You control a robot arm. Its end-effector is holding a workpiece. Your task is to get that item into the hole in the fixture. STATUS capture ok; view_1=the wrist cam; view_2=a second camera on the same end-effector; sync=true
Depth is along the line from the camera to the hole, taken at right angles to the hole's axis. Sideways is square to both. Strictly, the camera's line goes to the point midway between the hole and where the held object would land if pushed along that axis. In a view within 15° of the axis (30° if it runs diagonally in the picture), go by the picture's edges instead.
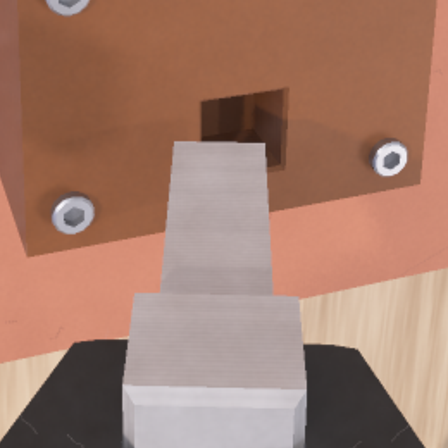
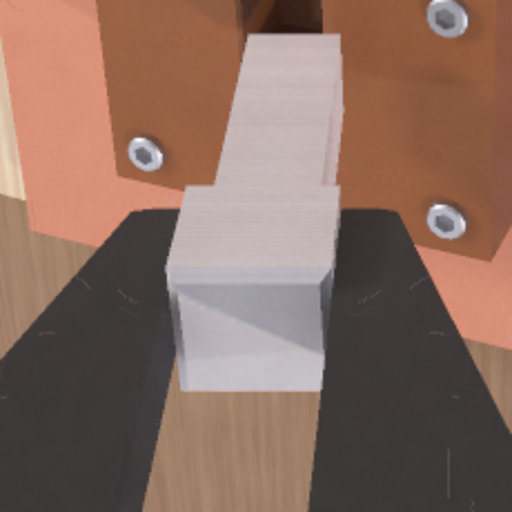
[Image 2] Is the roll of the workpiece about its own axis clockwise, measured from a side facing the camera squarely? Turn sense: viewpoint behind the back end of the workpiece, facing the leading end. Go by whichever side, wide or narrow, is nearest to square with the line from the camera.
No
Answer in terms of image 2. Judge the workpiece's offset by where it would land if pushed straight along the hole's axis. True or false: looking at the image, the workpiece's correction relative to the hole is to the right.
False
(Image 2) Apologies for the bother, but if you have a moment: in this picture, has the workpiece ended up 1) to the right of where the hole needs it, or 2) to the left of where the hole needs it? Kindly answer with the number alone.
1
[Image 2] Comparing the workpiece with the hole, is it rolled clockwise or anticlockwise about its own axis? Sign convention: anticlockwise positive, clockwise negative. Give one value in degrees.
0.0
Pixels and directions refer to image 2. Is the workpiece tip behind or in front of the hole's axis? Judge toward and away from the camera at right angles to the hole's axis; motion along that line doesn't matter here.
In front
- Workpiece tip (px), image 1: (218, 182)
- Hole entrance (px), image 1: (243, 135)
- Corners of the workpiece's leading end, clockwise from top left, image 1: (174, 141), (264, 143), (262, 222), (173, 220)
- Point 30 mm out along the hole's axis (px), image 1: (349, 281)
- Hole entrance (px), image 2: (280, 28)
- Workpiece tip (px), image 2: (296, 73)
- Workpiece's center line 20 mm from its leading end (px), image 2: (279, 177)
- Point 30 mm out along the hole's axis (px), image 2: (152, 160)
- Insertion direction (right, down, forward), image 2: [0.35, -0.45, 0.82]
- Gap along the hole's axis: 8.8 mm
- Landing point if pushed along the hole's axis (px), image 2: (328, 37)
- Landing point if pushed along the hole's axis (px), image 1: (194, 144)
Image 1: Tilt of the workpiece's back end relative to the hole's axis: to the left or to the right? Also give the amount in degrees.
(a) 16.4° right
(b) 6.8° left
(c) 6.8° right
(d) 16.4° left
d
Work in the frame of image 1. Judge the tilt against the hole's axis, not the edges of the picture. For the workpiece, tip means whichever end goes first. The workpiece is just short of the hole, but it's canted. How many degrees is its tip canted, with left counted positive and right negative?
-16.4°
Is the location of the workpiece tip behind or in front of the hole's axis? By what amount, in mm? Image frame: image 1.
In front, 3.2 mm
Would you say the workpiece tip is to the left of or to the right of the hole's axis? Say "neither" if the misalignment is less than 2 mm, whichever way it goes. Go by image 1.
Left
